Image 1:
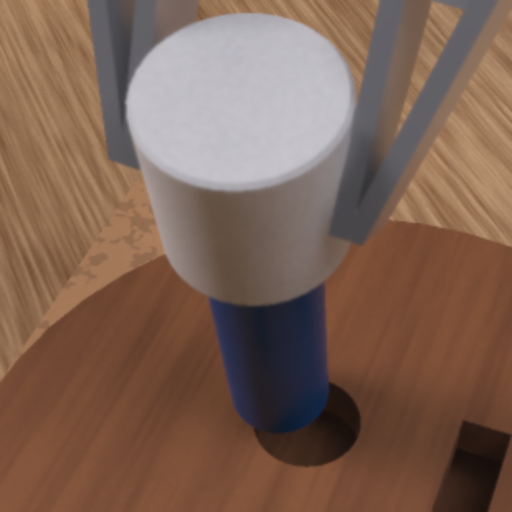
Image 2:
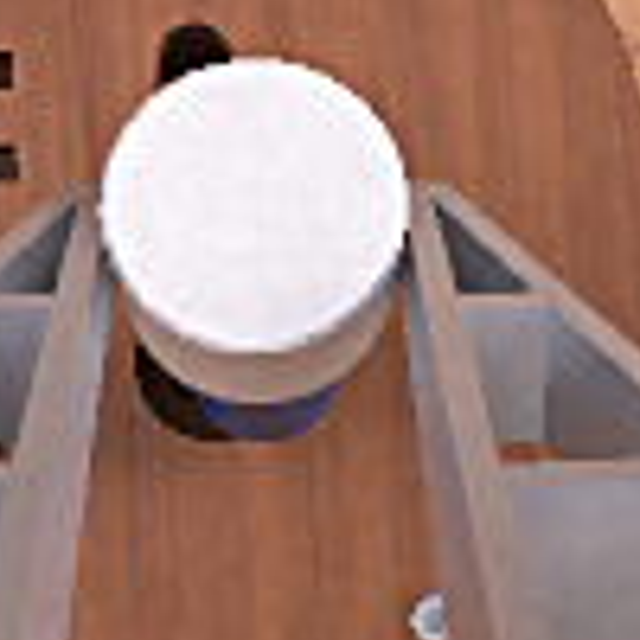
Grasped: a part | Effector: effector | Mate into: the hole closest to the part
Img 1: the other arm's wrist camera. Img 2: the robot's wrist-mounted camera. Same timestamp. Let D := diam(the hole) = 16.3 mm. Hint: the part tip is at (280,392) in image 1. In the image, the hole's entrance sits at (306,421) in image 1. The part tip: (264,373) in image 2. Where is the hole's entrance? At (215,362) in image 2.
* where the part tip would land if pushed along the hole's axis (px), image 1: (280,403)
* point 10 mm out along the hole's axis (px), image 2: (214,359)
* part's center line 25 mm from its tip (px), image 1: (268,306)
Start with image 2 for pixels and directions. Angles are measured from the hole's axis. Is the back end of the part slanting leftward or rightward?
It slants leftward.
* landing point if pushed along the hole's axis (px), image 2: (264,374)
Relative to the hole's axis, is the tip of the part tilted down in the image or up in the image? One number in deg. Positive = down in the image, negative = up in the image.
+10
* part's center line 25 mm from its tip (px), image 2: (261,319)
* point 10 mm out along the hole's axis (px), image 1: (307,381)
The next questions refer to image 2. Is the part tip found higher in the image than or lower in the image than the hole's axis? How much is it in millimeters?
1.2 mm lower
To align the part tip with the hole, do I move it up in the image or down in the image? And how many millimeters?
1.2 mm up
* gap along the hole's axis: 2.9 mm
